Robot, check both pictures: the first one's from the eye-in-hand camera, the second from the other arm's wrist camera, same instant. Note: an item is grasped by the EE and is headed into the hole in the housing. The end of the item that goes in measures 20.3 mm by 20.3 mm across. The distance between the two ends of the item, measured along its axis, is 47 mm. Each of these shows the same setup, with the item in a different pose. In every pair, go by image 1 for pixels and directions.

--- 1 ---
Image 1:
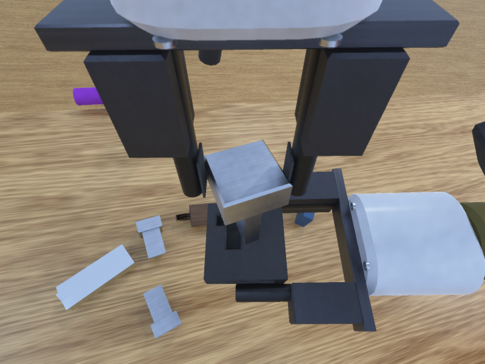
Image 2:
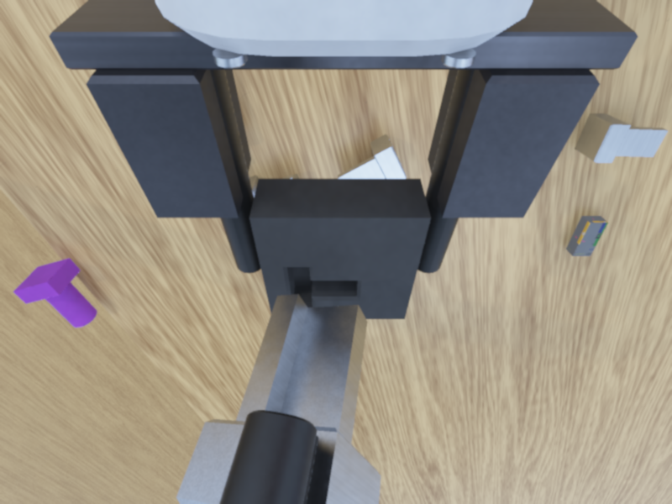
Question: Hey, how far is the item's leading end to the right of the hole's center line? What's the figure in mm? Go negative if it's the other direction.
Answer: +6.5
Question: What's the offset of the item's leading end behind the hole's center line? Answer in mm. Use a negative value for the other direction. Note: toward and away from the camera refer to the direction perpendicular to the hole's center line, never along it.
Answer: -1.0
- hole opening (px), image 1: (233, 231)
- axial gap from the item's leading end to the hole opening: 12.8 mm

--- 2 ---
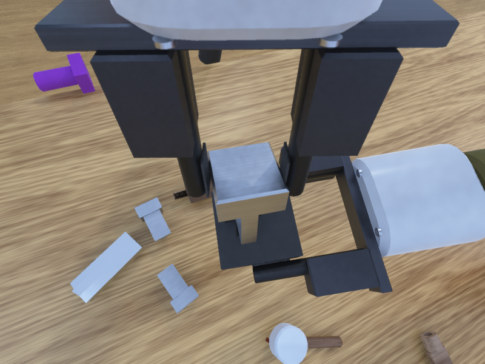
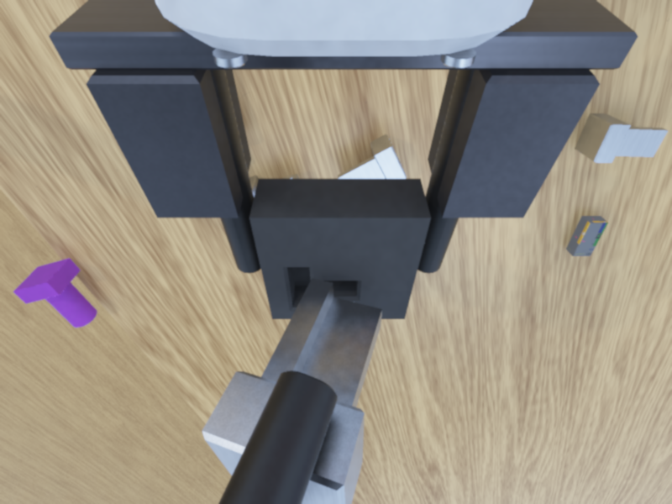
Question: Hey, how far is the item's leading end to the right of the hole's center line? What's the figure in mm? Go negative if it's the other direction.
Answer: +1.6
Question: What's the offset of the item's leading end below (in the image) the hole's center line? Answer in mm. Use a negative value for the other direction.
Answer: +6.9
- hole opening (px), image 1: (241, 216)
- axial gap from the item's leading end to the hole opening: 6.9 mm
